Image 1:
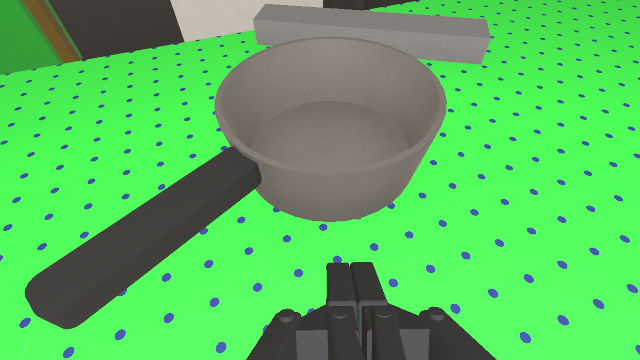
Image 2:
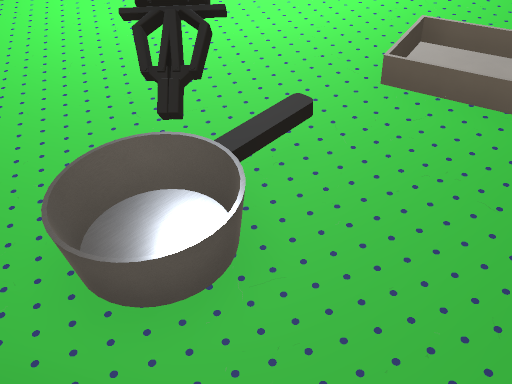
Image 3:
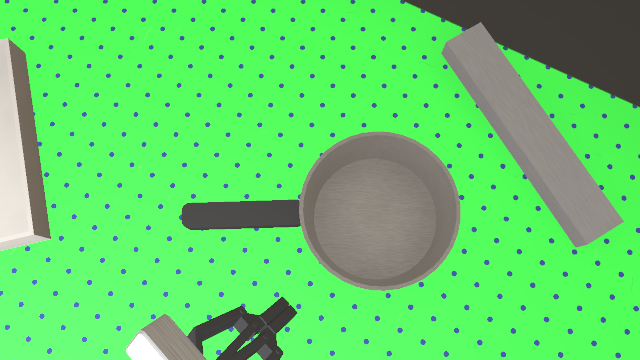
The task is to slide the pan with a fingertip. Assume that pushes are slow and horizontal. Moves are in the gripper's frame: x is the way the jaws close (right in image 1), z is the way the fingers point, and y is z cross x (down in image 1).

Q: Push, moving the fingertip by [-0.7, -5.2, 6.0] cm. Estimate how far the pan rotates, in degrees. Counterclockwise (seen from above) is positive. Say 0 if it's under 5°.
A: 0

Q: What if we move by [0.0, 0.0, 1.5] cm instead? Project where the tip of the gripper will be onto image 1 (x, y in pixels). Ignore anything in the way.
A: [347, 269]

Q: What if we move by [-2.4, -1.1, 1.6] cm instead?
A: [294, 245]
